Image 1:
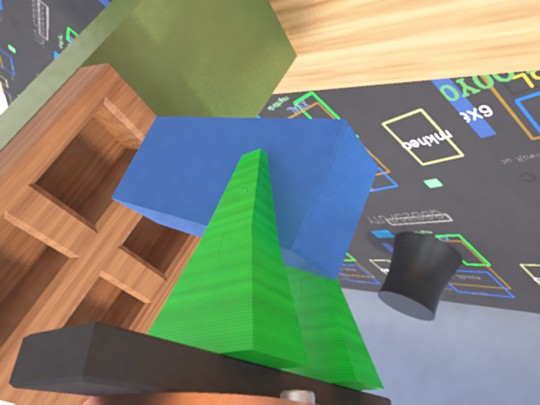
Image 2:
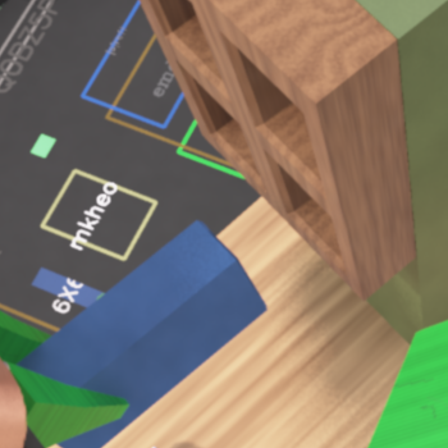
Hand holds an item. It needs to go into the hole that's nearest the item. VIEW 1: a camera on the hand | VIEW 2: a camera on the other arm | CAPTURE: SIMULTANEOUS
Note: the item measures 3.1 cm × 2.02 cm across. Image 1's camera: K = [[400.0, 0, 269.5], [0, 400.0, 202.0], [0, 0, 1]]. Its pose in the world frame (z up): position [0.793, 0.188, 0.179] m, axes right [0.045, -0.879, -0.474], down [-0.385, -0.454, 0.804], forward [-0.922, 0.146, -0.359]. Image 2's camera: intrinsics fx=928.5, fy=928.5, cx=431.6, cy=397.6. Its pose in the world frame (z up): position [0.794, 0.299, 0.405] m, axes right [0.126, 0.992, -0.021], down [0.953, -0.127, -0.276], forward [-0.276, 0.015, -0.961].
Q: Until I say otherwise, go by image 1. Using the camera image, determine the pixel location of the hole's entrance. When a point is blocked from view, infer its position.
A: (101, 166)
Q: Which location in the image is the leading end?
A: (155, 171)
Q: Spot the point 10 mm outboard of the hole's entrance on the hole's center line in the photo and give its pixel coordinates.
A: (114, 168)
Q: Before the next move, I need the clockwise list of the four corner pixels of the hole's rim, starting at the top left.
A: (106, 104), (154, 151), (97, 226), (36, 183)
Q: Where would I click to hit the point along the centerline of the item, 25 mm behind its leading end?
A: (201, 179)
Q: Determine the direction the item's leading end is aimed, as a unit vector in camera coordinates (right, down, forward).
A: [-0.74, -0.15, 0.65]
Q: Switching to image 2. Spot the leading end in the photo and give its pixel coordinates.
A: (235, 265)
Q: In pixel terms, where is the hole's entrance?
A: (307, 215)
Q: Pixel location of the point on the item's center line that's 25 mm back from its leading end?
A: (172, 316)
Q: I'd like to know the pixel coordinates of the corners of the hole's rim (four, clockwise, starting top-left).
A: (268, 155), (327, 215), (342, 269), (289, 215)
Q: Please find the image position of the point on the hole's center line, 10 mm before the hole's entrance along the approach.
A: (282, 235)
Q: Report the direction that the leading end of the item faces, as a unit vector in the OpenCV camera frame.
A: [0.74, -0.65, 0.17]
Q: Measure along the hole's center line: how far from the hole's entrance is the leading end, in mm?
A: 26 mm
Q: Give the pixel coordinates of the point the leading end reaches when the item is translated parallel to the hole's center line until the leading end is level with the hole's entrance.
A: (299, 212)
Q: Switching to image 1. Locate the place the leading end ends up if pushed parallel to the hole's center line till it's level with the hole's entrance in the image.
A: (118, 164)
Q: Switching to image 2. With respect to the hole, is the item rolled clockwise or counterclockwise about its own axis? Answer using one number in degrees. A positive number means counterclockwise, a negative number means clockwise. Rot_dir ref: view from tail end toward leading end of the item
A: 9
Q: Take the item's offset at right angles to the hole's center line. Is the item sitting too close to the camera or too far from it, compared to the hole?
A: Too far
